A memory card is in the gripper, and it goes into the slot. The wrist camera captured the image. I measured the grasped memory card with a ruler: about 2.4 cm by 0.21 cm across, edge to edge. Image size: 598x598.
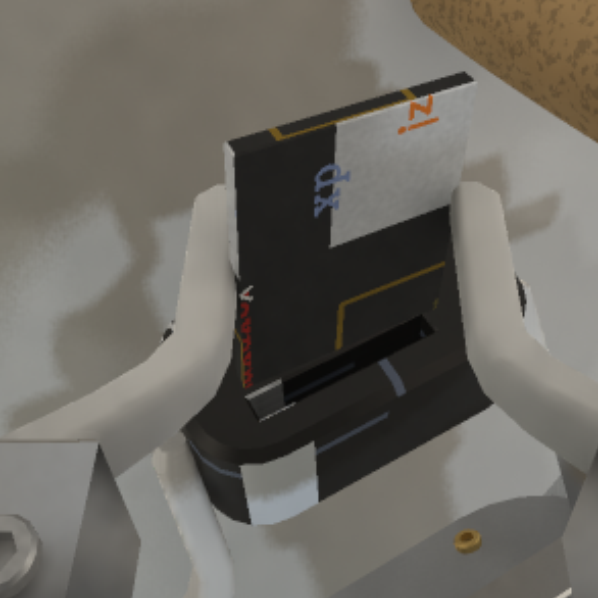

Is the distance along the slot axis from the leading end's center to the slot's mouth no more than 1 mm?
no
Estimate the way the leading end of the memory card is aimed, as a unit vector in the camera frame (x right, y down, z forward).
[-0.05, 0.76, 0.65]
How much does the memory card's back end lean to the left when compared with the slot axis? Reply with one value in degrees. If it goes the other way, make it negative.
-3
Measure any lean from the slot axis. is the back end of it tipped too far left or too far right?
right
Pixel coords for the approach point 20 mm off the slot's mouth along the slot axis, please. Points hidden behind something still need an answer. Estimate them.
(342, 260)
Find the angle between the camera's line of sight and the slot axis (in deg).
33°
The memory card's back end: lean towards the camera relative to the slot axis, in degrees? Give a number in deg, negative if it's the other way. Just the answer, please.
-3
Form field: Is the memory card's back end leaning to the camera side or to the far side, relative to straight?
The back end leans 3° to the far side.
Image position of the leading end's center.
(340, 340)
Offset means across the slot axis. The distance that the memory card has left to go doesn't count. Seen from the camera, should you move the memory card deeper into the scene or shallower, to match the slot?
Deeper
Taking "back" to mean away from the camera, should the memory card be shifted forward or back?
back
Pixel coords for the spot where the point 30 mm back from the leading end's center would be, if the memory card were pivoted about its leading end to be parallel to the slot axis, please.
(336, 140)
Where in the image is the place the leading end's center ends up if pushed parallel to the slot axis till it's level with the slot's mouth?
(342, 399)
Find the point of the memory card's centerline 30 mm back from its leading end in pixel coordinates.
(356, 127)
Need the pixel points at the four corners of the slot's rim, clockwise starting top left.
(248, 397), (421, 312), (435, 329), (259, 418)
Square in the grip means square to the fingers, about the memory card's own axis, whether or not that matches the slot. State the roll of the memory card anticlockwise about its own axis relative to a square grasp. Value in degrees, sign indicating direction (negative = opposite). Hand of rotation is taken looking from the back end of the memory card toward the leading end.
29
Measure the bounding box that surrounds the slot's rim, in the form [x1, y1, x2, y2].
[248, 312, 435, 418]
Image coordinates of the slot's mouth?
(344, 362)
